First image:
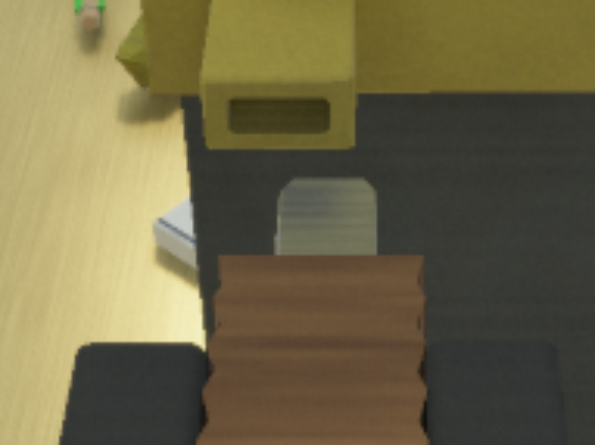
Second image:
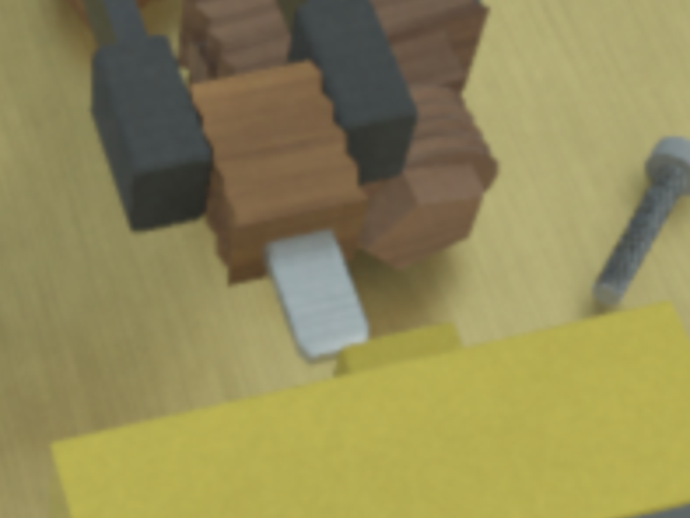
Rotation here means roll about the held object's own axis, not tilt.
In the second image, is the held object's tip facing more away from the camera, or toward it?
Toward

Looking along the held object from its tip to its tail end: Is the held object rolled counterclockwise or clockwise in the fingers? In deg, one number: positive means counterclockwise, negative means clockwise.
0

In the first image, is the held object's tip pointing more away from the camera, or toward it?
Away
